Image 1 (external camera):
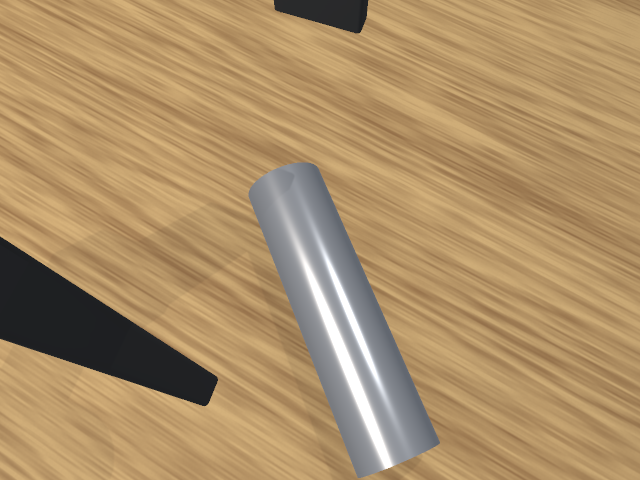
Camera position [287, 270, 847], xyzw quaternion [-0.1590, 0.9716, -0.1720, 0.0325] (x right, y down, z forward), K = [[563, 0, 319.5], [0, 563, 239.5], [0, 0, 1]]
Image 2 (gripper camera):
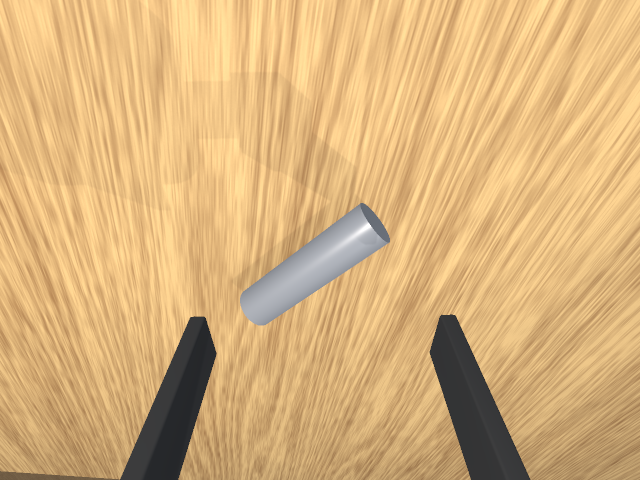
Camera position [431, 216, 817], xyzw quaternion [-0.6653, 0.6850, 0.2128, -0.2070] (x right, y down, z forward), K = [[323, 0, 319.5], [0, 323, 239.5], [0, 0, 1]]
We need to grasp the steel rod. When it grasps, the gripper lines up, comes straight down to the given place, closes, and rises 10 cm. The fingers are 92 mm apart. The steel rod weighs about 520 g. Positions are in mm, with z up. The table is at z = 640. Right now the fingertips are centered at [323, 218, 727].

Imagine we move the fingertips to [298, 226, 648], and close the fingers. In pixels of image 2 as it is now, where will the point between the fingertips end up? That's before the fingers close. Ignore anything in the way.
[310, 261]

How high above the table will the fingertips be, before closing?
8 mm

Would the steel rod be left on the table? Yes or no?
No

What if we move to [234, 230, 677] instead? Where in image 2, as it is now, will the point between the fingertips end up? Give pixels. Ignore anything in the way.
[307, 358]

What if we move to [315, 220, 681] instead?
[318, 275]

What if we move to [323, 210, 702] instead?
[339, 289]

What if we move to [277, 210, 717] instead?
[339, 374]

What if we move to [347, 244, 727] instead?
[250, 291]

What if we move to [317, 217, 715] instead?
[324, 317]

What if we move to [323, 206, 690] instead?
[344, 273]
